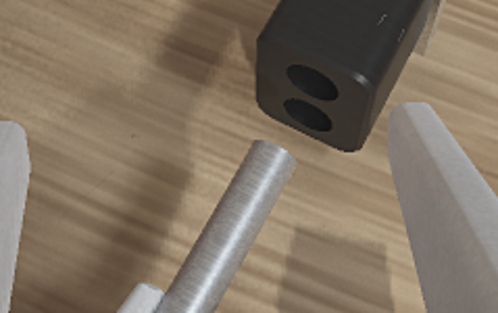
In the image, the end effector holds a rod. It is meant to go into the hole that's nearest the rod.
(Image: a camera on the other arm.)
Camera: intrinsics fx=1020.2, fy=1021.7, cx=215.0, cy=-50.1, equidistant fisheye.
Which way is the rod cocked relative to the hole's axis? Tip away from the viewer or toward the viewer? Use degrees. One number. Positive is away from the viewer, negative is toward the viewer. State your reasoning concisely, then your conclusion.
If it were straight, the rod would be seen about 69° from end-on
It's seen about 72° from end-on
Its rear end leans 72 - 69 = 3° away from the viewer, so its tip points toward the viewer
Answer: -3
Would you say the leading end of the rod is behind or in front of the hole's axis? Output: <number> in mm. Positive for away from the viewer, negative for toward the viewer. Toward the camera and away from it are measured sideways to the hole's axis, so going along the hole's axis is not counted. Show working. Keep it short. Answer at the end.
Tip at (275, 153), hole at (312, 83)
Gap along the axis ≈ 24.7 mm
Pushed straight in, it lands at (316, 82)
Its miss has a component of 2.6 px toward the viewer
Scale that way ≈ 1.55 px/mm
Offset = 2.6 / 1.55 = 1.7 mm
Answer: -1.7
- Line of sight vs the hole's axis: 64°
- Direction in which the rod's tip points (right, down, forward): [0.48, -0.76, 0.44]
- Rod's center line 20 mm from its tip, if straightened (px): (239, 213)
